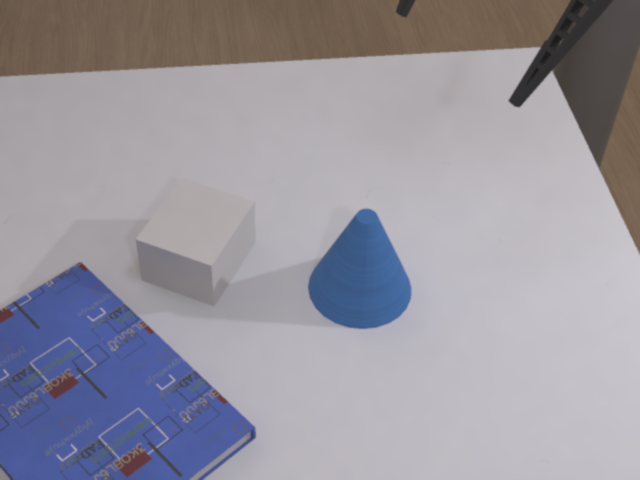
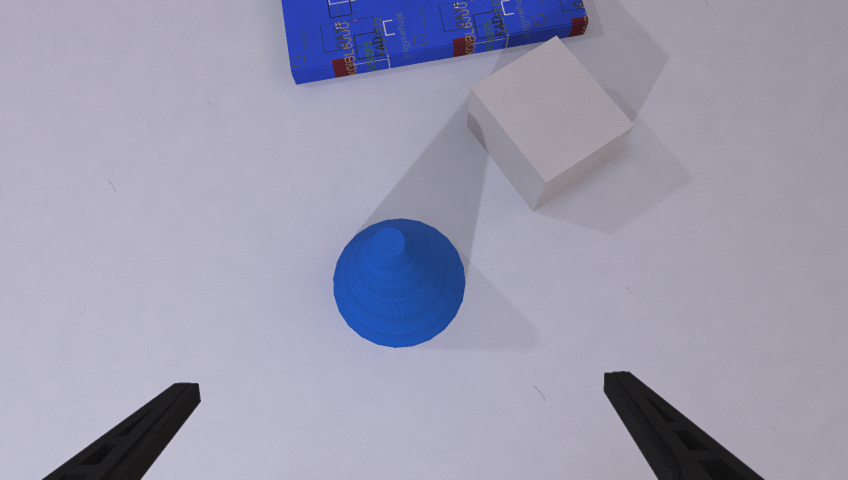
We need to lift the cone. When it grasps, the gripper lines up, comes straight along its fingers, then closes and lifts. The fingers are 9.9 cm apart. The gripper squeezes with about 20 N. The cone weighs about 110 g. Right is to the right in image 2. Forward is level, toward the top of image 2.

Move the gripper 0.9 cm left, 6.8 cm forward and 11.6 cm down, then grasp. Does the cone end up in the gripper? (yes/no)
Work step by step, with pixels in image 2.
Open fingertips: [292, 255] and [503, 249]
Their height above the table: 4.7 cm
Way in: clear.
The fingers overlap it by 2.5 cm from their tips.
Width at the pads: 3.3 cm
Once gripped, the pads press on it about 20° from head-on.
Weight: about 110 g
Center of mass: [396, 271]
The pads can hold that.
Answer: yes

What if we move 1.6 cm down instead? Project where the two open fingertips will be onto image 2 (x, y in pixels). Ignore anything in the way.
[223, 394] and [587, 385]

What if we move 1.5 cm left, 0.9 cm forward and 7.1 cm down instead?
[237, 377] and [508, 370]

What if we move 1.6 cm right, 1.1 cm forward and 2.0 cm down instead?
[287, 355] and [637, 346]

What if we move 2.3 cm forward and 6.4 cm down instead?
[275, 336] and [549, 328]

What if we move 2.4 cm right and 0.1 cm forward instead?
[297, 389] and [702, 379]

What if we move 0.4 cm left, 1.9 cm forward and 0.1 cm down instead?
[196, 317] and [582, 307]

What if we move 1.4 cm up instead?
[175, 388] and [620, 377]

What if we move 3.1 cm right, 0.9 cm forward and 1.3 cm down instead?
[334, 360] and [702, 350]
